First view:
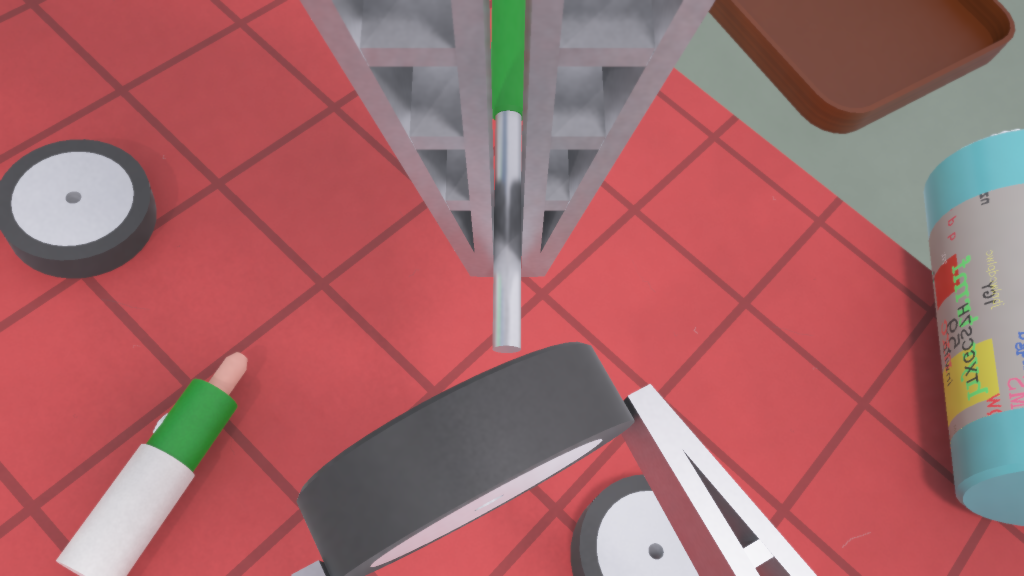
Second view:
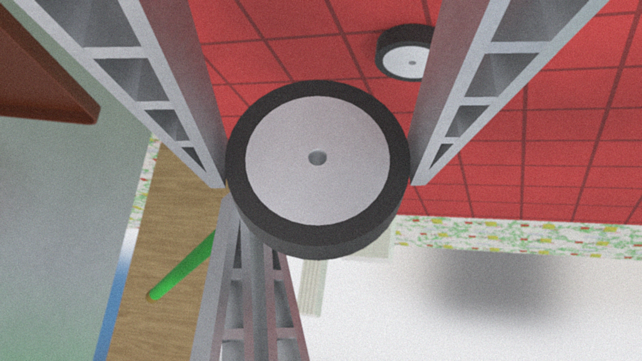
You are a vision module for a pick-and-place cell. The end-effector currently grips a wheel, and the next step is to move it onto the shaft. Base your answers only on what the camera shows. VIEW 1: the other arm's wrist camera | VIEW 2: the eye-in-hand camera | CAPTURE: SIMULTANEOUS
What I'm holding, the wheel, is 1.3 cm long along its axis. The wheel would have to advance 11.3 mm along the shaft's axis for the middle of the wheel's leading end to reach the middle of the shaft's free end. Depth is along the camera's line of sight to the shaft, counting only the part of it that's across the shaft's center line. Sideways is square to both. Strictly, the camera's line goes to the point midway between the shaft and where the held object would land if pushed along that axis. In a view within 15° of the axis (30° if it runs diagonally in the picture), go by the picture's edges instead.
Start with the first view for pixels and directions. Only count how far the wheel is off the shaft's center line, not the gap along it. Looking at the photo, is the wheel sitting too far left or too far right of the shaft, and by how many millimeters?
Too far left, 8.6 mm
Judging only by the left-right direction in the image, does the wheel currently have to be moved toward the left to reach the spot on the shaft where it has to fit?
No
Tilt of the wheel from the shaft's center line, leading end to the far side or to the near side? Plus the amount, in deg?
near side, 1°
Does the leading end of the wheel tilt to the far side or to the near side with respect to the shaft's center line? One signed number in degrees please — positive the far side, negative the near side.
-1
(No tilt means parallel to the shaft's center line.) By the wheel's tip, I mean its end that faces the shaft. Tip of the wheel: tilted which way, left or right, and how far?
29° to the left
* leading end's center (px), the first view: [447, 422]
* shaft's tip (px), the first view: [506, 349]
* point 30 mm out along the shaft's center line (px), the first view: [505, 555]
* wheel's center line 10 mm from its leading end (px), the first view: [479, 483]
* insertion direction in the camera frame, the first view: [0.01, -0.95, 0.33]
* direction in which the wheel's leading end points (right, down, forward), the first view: [-0.47, -0.84, 0.26]
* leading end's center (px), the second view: [317, 178]
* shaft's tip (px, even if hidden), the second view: [273, 189]
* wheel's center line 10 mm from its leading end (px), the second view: [317, 162]
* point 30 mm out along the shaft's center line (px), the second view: [323, 144]
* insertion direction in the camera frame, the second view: [-0.47, 0.38, 0.80]
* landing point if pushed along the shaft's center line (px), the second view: [299, 192]
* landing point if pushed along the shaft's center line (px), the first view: [450, 348]
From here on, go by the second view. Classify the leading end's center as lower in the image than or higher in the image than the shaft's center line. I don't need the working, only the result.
lower
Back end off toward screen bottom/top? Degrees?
Toward screen top, 20°
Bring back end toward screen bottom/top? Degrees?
Toward screen bottom, 20°
